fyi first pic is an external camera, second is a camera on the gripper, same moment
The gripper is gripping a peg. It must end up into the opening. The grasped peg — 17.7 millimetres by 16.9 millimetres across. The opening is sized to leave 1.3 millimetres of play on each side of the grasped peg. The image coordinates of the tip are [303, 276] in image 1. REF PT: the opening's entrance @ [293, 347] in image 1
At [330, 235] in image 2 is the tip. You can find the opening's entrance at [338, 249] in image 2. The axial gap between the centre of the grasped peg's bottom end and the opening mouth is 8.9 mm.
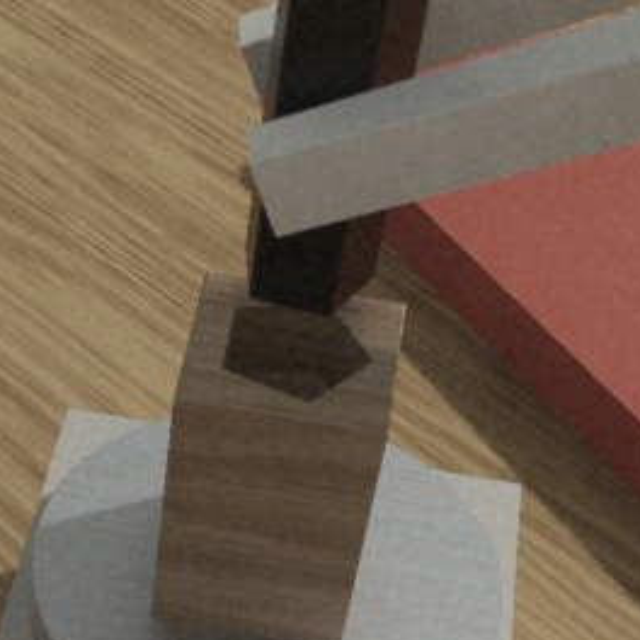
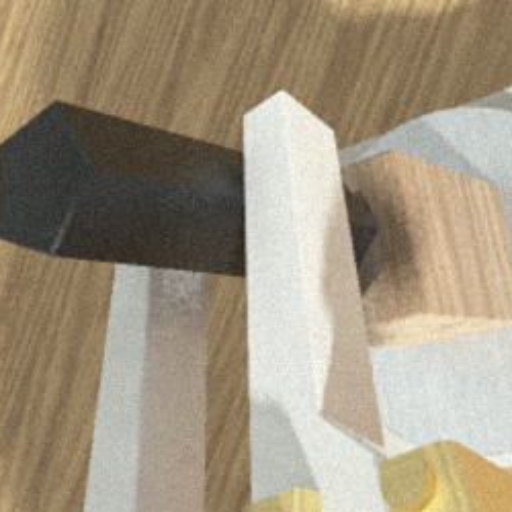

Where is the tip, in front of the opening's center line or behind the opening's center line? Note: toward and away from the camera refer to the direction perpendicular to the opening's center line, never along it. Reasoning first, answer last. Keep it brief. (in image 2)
Image 2: tip at [330, 235], opening at [338, 249]
Image 1: tip at [303, 276], opening at [293, 347]
Let g be the gap along the axis, d the offset away from image 2's camera, and s the offset downward in image 2
s ≈ -2.0 mm
In image 2 it looks 1.6 mm out along the axis: 0.54 g + 0.84 d + 0.01 s = 1.6
In image 1 it looks 9.5 mm out along the axis: 0.76 g - 0.59 d - 0.26 s = 9.5
Solving: g = 8.9 mm, d = -3.8 mm
Answer: In front
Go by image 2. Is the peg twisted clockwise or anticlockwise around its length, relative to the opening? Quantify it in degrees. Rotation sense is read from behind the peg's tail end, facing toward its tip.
Anticlockwise, 11°
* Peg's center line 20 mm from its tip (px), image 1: [324, 149]
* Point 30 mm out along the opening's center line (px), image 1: [324, 161]
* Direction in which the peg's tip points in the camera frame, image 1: [-0.03, 0.67, 0.74]
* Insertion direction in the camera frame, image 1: [-0.03, 0.67, 0.74]
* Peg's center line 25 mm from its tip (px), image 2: [234, 217]
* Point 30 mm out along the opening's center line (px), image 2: [229, 230]
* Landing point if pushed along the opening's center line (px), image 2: [359, 240]
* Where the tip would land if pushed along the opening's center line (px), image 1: [294, 327]
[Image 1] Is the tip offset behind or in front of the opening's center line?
Behind
